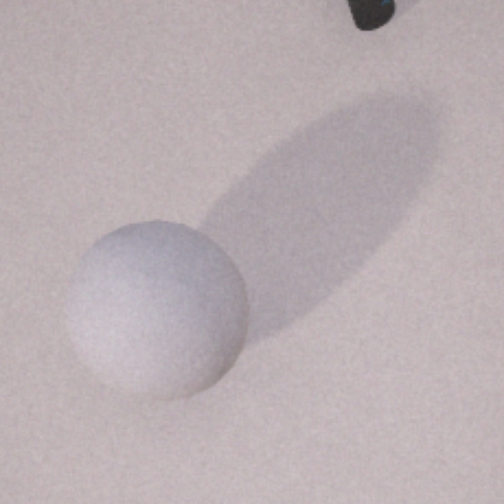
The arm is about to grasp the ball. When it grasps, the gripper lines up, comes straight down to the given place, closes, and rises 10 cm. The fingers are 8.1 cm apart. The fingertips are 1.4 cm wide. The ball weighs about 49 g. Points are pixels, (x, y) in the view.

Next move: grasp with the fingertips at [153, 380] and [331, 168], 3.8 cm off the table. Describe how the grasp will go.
A finger hits the ball on the way in.
